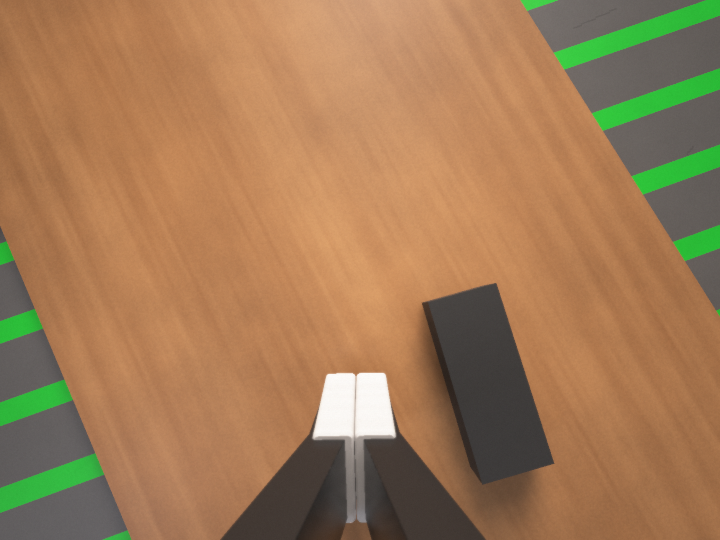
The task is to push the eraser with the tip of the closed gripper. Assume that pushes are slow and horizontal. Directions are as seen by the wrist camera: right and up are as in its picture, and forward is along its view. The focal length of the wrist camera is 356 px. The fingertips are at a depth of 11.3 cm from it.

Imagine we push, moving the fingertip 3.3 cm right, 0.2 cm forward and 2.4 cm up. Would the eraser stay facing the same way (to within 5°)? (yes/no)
no

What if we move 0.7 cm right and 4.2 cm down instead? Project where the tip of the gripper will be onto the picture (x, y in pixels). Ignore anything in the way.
(379, 539)
